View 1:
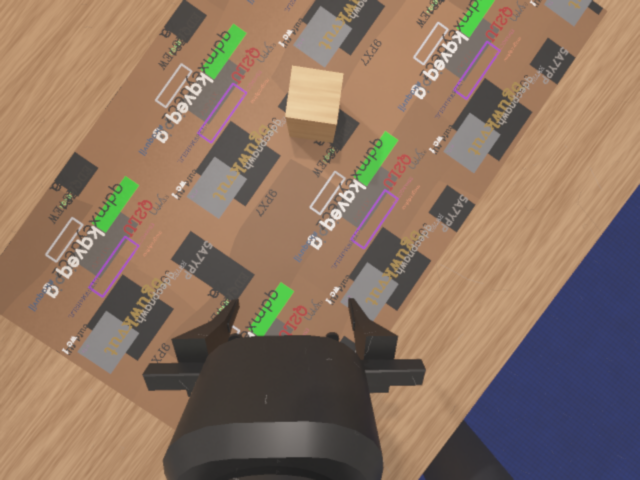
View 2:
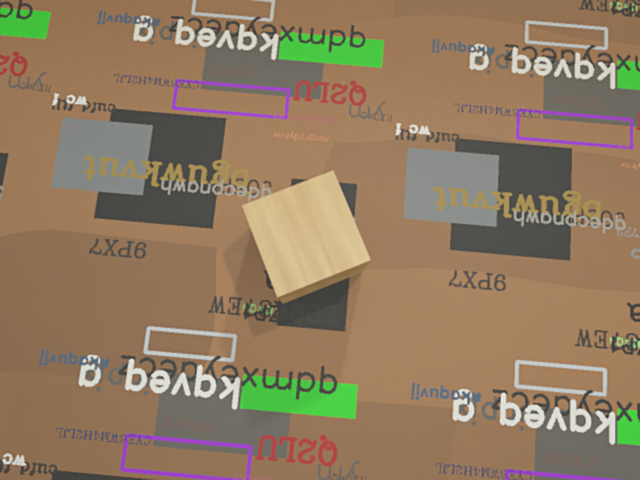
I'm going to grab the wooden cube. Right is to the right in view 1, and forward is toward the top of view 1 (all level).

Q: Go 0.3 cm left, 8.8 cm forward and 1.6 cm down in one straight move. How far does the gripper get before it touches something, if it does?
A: All the way
